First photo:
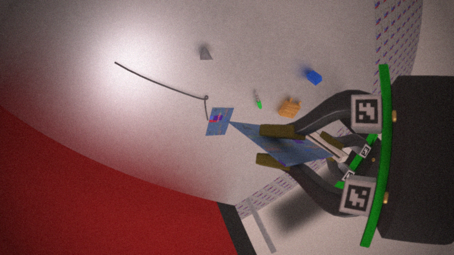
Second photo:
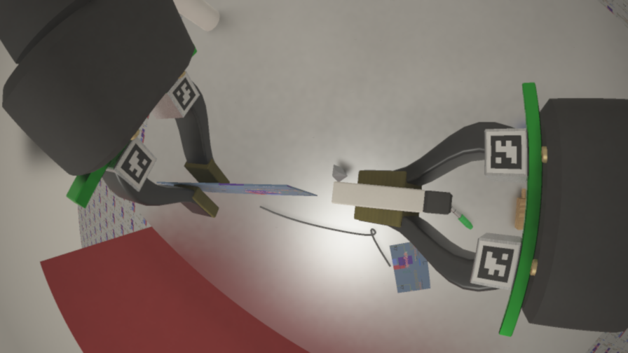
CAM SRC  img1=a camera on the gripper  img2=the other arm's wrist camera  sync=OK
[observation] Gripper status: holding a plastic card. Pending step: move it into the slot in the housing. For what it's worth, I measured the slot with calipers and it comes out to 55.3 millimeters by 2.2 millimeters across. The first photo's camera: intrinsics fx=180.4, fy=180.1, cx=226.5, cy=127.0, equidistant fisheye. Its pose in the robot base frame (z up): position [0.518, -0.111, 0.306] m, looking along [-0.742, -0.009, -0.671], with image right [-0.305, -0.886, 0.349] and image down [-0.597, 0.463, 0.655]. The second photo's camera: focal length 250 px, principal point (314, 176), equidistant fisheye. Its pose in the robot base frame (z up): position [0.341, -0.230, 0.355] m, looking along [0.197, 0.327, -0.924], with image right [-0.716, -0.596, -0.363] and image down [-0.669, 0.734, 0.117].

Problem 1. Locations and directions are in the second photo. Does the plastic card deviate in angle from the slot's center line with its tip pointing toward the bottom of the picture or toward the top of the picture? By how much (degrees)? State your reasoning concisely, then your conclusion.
Tip at (305, 191)
50 mm back along its center line: (227, 189)
If it were straight, that would be at (226, 182)
The difference has a component of 7.1 px toward the bottom of the picture
At about 1.65 px/mm, that's 7.1 / 1.65 = 4.3 mm
Its back end leans asin(4.3 / 50) = 5° that way, so its tip points toward the top of the picture
So: Up, 5°
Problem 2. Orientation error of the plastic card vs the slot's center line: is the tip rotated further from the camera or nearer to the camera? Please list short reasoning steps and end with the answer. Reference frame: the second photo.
Tip at (305, 191)
50 mm back along its center line: (227, 189)
If it were straight, that would be at (226, 182)
The difference has a component of 1.2 px further from the camera
At about 0.89 px/mm, that's 1.2 / 0.89 = 1.3 mm
Its back end leans asin(1.3 / 50) = 1° that way, so its tip points nearer to the camera
So: Nearer
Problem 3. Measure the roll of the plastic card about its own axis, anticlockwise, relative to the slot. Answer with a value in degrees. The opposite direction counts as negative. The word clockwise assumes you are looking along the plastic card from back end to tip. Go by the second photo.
4
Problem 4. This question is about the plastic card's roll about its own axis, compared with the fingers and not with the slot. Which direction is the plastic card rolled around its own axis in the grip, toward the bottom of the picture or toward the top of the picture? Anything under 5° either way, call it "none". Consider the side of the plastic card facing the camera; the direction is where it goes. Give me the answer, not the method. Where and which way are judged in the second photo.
Down
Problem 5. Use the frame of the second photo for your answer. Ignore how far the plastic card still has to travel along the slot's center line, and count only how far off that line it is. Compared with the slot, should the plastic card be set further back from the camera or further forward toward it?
Further forward
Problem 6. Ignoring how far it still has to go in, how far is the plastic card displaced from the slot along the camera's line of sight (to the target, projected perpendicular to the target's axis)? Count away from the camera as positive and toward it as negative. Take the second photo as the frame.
+2.2 mm
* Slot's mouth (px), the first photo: (319, 142)
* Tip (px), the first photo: (311, 141)
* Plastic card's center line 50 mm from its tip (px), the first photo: (284, 141)
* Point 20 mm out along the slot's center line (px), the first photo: (313, 141)
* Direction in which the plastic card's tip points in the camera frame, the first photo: [0.77, 0.07, 0.63]
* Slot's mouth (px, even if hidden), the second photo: (342, 193)
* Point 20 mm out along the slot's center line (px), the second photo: (304, 189)
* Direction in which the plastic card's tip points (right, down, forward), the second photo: [0.97, 0.00, -0.26]
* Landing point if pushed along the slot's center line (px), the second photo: (342, 195)
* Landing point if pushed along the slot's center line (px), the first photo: (317, 142)
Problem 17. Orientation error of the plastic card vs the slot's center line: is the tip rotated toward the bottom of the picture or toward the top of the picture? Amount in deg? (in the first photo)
Up, 4°
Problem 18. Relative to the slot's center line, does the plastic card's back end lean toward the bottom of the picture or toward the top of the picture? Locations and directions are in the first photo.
Down
